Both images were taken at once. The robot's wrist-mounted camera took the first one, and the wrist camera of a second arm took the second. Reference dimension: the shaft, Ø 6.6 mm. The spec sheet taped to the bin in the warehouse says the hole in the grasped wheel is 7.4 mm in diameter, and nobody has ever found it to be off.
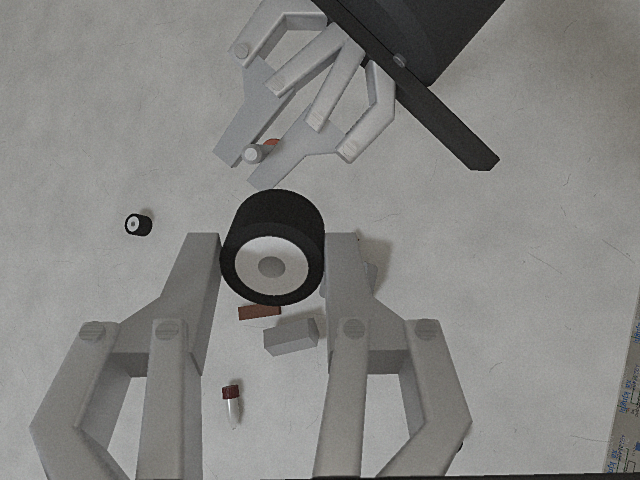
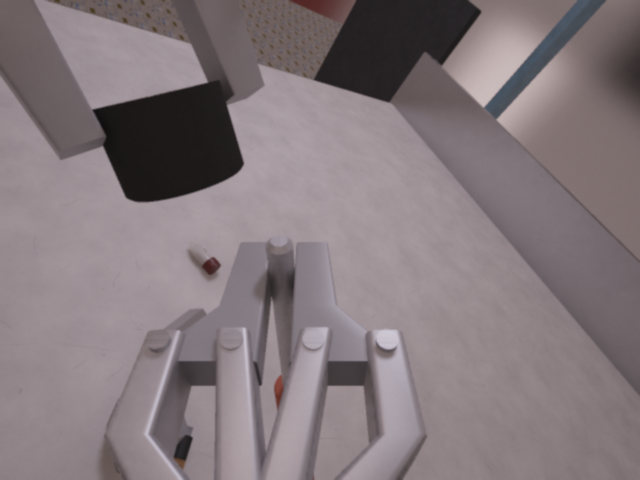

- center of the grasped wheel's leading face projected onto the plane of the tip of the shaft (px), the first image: [282, 222]
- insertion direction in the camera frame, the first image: [-0.01, -0.23, 0.97]
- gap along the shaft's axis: 9.7 mm
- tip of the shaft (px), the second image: [279, 240]

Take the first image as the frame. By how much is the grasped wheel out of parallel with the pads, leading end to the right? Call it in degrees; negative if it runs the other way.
3
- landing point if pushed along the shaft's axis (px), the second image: [196, 213]
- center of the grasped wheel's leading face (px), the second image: [187, 180]
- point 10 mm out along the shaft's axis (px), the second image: [275, 206]

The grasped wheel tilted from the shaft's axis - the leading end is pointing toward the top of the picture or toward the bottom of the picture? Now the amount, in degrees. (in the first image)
up, 20°

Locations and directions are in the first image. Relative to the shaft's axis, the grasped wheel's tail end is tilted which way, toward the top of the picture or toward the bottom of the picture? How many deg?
down, 20°
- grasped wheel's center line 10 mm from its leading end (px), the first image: [275, 246]
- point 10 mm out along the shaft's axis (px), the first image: [245, 154]
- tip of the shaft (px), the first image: [250, 154]

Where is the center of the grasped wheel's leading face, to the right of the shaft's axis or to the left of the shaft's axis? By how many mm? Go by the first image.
right, 9.6 mm

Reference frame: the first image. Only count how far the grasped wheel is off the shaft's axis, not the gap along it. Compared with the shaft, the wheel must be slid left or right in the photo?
Left

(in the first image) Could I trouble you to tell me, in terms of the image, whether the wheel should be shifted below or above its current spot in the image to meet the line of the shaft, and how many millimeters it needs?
Above, 22.4 mm

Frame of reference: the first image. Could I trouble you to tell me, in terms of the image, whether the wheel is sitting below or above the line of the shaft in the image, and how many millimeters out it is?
Below, 22.4 mm
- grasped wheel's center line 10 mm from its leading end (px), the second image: [172, 139]
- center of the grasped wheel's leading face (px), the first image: [279, 228]

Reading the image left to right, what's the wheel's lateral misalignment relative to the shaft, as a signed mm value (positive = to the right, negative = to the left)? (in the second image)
-18.3 mm
